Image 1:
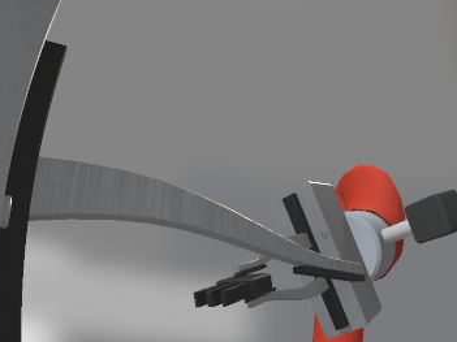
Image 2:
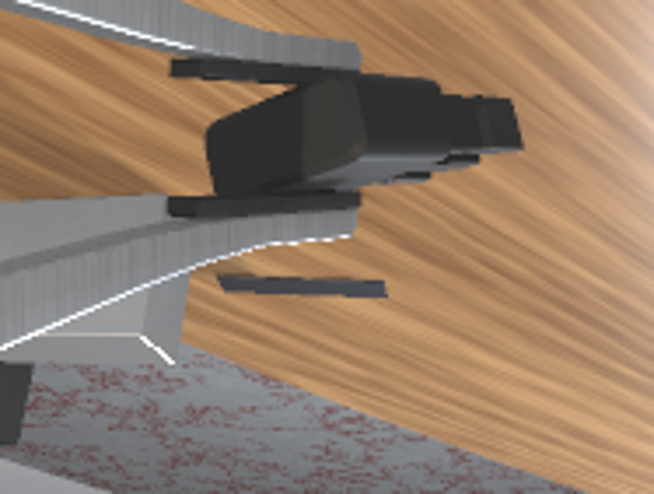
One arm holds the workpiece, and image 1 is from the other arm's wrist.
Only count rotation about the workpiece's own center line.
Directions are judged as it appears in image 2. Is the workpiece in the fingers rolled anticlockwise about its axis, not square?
yes
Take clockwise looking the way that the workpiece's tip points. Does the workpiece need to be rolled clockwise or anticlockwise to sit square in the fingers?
clockwise
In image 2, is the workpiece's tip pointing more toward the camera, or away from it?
away
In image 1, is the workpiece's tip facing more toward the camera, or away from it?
toward
